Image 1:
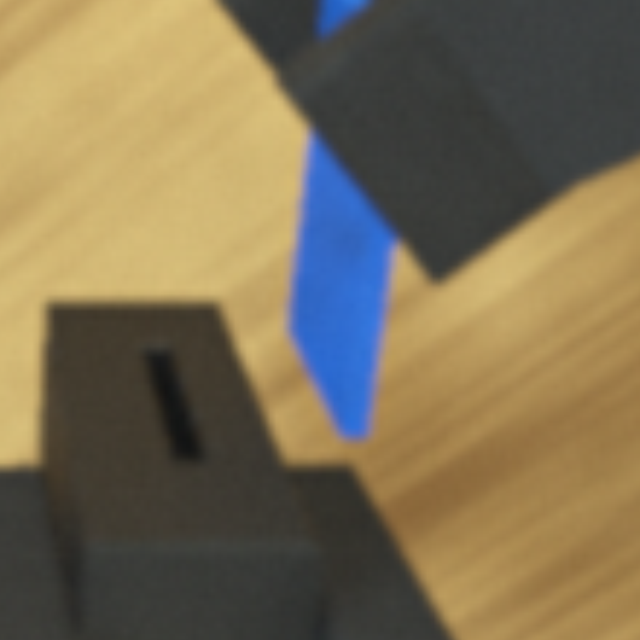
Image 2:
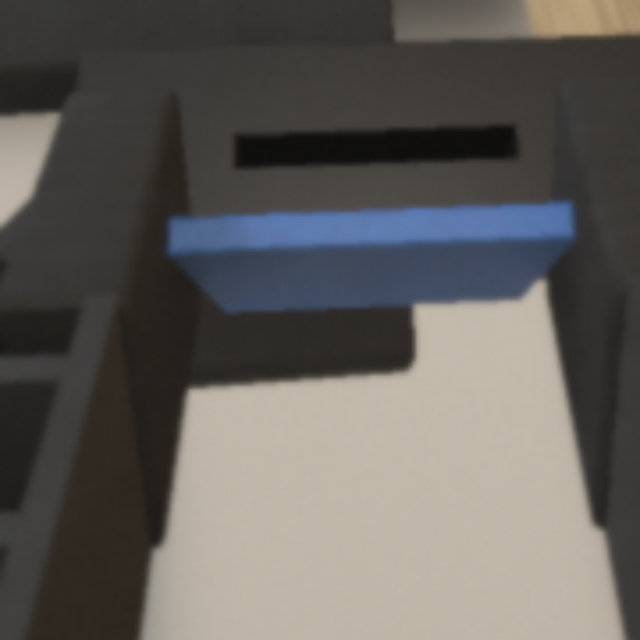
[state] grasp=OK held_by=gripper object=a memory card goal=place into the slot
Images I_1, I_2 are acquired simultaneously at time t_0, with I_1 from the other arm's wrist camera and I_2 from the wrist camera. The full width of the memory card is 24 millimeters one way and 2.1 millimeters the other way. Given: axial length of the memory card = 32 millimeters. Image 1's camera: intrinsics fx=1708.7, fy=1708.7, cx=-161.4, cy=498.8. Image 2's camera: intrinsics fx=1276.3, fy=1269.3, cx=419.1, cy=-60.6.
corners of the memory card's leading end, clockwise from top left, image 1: (286, 329), (308, 329), (367, 439), (340, 439)
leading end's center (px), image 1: (323, 380)
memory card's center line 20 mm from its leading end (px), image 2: (373, 257)
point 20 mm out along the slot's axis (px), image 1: (190, 180)
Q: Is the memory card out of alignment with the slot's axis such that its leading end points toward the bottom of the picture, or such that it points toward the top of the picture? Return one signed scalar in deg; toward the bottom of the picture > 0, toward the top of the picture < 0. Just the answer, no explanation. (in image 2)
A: 0
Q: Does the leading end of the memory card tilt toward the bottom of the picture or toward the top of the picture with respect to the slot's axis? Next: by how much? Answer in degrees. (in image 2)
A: 0 degrees
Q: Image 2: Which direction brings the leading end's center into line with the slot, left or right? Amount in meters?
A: 0.000 m
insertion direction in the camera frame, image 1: [0.01, 0.89, 0.46]
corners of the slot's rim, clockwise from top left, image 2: (236, 136), (516, 126), (518, 157), (235, 167)
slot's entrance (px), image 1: (172, 400)
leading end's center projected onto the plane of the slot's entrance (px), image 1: (320, 404)
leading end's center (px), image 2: (374, 293)
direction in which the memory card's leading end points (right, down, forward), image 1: [0.01, 0.89, 0.46]
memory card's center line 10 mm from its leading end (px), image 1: (337, 272)
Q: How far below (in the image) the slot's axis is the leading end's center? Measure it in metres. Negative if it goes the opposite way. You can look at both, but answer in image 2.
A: 0.013
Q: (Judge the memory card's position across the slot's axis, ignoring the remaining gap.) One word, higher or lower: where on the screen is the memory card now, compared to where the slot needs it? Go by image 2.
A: lower
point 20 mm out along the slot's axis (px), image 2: (377, 84)
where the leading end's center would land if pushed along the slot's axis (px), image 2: (374, 296)
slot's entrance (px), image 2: (377, 146)
